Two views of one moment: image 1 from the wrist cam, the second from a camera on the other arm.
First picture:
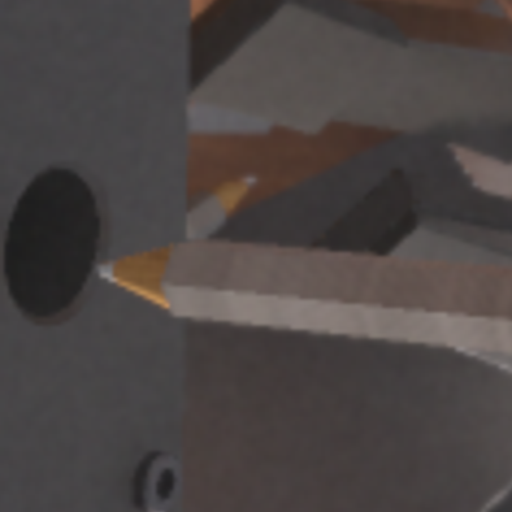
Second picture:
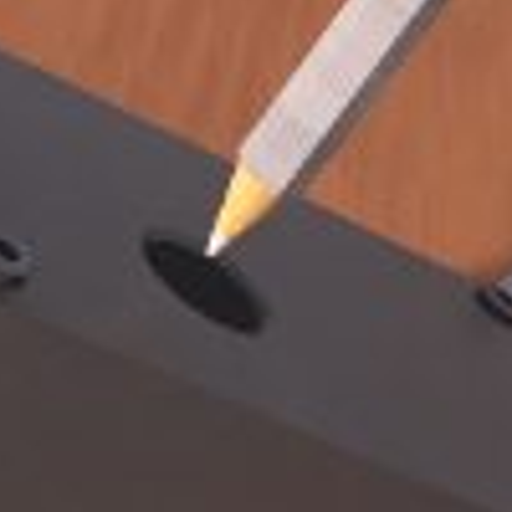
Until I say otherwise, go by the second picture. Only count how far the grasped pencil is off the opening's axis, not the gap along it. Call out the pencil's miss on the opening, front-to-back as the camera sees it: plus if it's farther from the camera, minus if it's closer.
-2.7 mm
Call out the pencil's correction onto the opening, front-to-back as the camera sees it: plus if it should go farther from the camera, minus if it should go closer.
+2.7 mm
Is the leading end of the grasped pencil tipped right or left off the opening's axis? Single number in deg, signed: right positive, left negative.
0
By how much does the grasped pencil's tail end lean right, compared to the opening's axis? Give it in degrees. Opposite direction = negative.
0
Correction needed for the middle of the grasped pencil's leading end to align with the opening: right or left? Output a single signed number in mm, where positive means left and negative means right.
-1.3
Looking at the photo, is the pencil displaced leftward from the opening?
Yes
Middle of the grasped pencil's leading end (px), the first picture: [99, 268]
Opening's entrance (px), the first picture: [59, 242]
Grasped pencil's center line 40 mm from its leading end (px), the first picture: [458, 304]
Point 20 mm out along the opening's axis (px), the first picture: [228, 258]
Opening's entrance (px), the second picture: [207, 280]
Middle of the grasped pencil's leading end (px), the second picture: [210, 253]
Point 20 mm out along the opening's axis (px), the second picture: [322, 126]
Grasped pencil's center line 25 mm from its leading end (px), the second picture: [358, 54]
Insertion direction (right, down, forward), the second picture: [-0.56, 0.76, 0.33]
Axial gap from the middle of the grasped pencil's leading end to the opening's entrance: 3.6 mm
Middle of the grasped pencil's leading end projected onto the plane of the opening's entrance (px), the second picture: [190, 280]
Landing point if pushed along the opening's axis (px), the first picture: [70, 265]
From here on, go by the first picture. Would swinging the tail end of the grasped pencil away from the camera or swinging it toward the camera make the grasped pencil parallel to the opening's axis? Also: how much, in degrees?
0°
